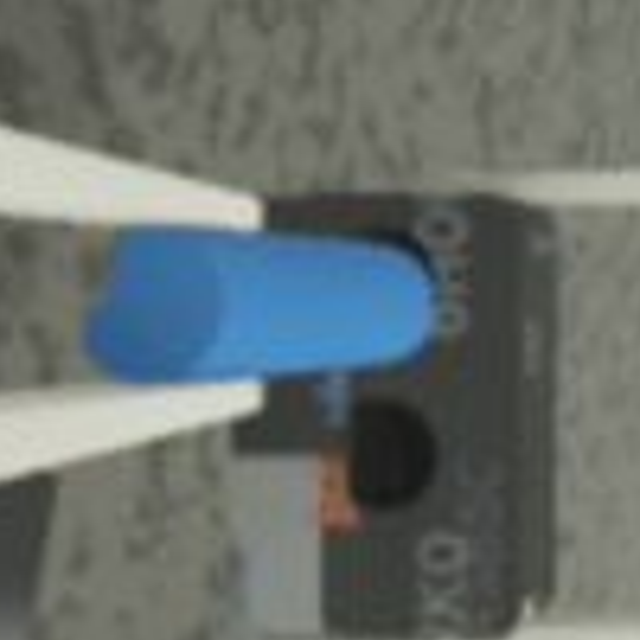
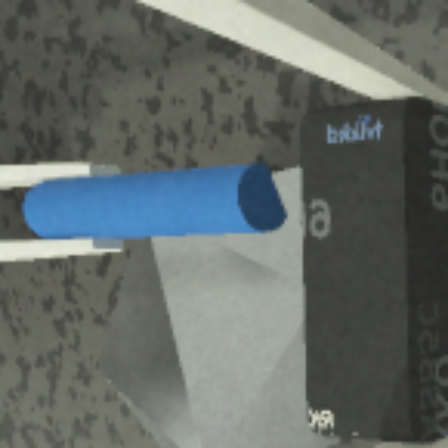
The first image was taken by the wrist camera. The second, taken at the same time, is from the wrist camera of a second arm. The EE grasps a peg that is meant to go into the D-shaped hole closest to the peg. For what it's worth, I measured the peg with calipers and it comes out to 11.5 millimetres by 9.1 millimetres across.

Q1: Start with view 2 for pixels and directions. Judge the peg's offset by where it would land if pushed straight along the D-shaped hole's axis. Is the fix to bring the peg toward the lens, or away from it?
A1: Away from the lens, 5.5 mm.
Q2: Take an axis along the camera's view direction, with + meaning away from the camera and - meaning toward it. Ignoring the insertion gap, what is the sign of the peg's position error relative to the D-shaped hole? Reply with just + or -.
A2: -
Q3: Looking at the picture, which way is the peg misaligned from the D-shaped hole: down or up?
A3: Down
